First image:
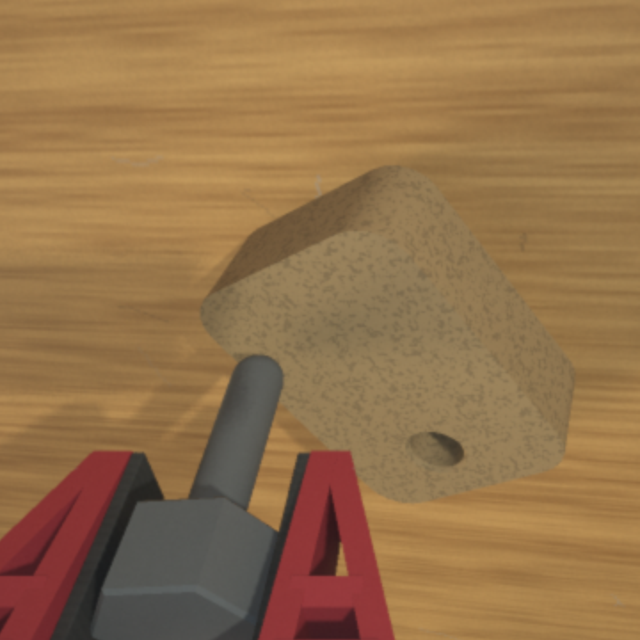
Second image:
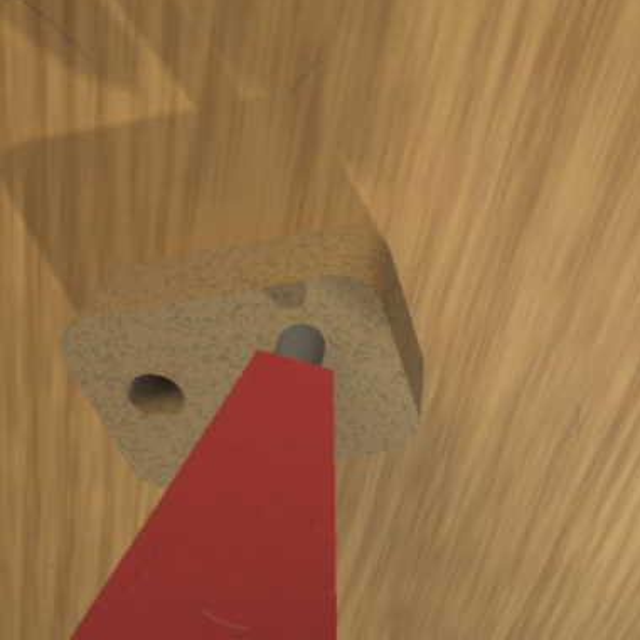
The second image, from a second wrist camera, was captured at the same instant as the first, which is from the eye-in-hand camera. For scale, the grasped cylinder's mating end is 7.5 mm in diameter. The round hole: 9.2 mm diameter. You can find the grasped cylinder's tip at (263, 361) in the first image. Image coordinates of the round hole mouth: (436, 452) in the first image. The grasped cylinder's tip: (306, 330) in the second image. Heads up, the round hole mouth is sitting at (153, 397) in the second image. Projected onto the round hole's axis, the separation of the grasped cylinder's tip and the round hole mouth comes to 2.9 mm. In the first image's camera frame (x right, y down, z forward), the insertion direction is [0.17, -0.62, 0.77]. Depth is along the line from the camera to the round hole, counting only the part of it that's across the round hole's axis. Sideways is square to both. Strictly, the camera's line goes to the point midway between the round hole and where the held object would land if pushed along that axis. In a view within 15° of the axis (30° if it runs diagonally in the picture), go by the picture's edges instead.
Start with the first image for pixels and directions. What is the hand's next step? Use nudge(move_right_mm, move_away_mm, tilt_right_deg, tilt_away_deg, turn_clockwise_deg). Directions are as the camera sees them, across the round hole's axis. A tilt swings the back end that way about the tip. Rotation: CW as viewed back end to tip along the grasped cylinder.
nudge(30.4, 9.6, -9, 4, 0)
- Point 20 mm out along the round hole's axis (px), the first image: (403, 563)
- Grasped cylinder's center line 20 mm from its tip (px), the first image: (228, 472)
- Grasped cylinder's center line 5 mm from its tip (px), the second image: (298, 354)
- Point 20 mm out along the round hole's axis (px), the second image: (105, 490)
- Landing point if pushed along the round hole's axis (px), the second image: (309, 320)
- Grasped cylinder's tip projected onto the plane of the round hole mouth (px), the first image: (271, 348)
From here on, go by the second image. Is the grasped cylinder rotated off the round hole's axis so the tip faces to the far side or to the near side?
Near side
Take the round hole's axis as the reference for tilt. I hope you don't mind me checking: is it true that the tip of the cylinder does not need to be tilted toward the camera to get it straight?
Yes
